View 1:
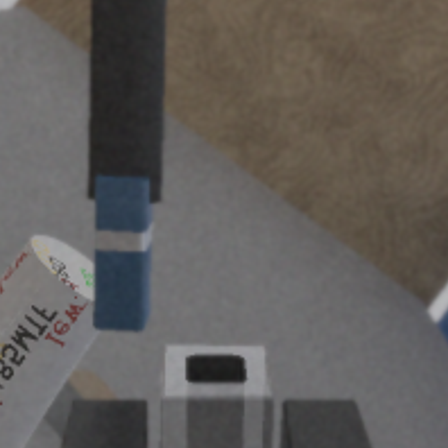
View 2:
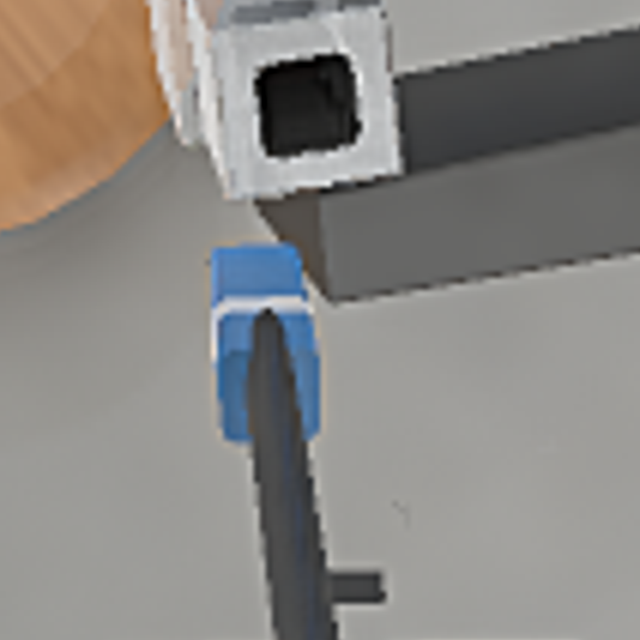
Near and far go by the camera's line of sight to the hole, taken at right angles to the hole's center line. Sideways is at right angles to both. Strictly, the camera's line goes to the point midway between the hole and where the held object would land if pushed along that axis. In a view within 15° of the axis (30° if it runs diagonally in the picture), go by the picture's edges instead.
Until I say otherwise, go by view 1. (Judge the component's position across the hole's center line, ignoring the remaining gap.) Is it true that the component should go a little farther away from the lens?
No
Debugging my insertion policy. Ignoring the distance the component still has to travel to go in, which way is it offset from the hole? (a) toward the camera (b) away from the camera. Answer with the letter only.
b
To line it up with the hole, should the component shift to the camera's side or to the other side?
the camera's side
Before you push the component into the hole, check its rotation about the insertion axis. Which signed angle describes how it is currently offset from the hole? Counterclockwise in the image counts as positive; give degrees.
-6.2°
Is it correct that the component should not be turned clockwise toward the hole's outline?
Yes
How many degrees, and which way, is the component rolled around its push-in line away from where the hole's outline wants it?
6.2° clockwise.
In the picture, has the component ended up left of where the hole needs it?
Yes
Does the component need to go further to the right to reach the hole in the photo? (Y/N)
Y
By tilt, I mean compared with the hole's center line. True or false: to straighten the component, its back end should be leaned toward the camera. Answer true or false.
true
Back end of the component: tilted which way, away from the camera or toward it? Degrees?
Away from the camera, 4.4°
